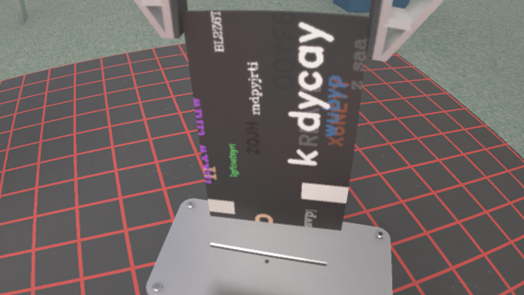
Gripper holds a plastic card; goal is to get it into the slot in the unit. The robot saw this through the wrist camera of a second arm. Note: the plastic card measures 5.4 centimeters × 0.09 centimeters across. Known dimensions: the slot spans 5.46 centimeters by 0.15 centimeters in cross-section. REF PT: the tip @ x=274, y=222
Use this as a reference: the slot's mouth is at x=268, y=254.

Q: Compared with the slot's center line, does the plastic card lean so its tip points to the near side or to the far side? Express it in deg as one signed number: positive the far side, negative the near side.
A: 0

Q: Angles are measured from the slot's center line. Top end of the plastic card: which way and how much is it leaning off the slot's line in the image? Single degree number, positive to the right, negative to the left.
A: -4°

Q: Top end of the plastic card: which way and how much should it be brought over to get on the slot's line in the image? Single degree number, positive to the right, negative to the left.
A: 4°

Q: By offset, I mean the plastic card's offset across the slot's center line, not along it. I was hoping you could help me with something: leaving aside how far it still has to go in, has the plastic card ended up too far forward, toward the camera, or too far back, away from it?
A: forward

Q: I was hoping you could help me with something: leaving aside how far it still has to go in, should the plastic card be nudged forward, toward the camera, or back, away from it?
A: back
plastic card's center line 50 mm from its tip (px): x=275, y=116
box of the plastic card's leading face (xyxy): [213, 215, 337, 230]
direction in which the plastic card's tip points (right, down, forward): [0.10, 0.73, 0.68]
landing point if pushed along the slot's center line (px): x=270, y=263
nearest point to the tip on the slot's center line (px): x=272, y=214
